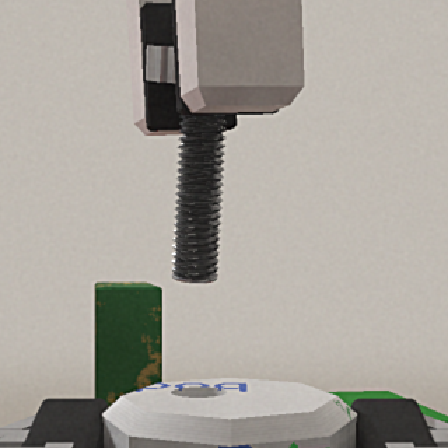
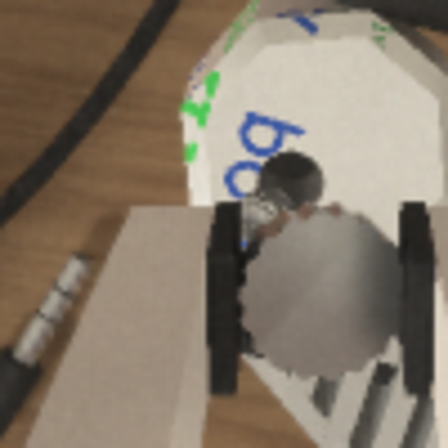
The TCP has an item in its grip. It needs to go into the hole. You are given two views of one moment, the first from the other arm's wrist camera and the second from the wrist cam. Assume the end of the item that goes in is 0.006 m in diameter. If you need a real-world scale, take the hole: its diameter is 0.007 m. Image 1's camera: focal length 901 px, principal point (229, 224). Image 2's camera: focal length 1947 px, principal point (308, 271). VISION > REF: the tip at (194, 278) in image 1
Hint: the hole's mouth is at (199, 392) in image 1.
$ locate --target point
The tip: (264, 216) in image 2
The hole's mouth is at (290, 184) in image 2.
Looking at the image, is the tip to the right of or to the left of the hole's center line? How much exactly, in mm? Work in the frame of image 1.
1 mm left
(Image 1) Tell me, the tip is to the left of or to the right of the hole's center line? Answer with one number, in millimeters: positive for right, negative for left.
-1
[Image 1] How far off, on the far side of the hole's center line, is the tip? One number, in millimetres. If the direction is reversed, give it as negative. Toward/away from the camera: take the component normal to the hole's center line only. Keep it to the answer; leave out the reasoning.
2
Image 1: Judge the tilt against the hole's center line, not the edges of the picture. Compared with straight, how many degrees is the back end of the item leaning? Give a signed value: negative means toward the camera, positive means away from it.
-11°
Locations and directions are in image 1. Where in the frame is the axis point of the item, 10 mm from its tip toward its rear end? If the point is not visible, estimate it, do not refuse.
(198, 199)
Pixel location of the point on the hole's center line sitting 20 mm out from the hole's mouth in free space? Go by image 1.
(199, 229)
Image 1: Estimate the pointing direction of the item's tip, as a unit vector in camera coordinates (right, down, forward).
[-0.06, 0.98, 0.18]
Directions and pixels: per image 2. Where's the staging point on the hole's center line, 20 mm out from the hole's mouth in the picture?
(289, 233)
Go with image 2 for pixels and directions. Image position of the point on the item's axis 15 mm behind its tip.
(294, 256)
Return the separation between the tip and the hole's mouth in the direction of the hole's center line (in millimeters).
14
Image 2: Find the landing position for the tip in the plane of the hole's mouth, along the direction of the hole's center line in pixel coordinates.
(266, 183)
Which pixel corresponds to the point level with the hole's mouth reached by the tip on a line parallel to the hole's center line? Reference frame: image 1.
(194, 388)
